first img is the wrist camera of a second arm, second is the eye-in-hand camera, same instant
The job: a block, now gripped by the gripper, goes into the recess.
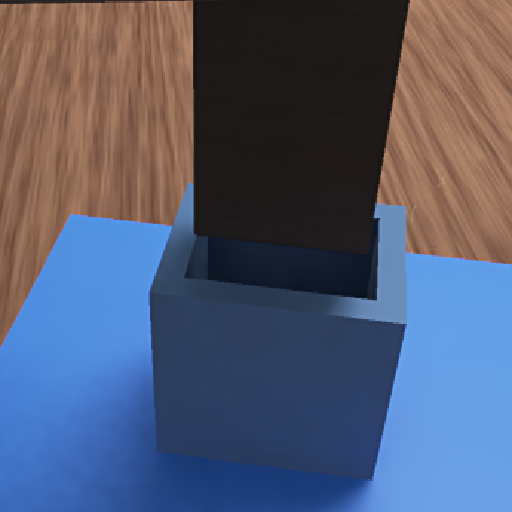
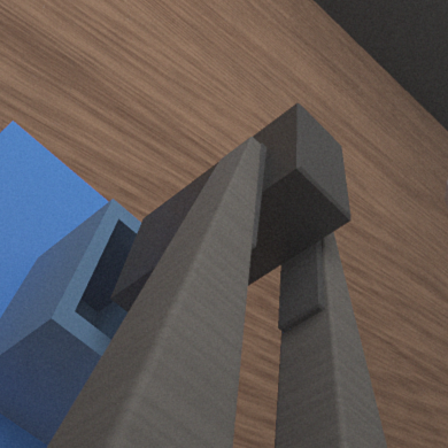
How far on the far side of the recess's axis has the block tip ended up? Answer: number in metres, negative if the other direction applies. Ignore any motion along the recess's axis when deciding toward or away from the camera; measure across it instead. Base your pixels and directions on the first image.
-0.002
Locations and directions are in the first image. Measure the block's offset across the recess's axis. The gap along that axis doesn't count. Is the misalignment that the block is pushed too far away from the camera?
No
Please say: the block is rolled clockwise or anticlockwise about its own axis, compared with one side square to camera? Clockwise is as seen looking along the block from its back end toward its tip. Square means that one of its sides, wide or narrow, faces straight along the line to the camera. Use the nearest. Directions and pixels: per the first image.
clockwise
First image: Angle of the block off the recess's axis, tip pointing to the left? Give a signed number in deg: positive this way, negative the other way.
0
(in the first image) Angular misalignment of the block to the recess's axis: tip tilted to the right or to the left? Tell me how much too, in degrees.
0 degrees
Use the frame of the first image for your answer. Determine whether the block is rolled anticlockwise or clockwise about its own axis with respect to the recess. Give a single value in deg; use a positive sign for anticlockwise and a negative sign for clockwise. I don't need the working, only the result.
0
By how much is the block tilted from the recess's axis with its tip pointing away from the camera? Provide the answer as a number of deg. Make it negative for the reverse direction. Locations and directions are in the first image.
0
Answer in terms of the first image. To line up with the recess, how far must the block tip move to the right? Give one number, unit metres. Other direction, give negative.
0.001
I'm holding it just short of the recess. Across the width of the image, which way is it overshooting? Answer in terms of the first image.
To the left.
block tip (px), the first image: (286, 213)
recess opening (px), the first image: (286, 246)
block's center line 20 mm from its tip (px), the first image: (293, 122)
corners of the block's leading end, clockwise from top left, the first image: (217, 177), (366, 193), (363, 254), (199, 236)
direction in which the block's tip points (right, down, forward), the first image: [-0.04, 0.77, 0.64]
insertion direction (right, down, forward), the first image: [-0.04, 0.77, 0.64]
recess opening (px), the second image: (128, 283)
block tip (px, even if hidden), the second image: (150, 275)
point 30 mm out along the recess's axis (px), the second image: (189, 240)
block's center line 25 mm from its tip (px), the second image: (203, 239)
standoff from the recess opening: 0.009 m
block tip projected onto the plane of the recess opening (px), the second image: (132, 288)
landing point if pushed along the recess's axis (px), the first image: (283, 252)
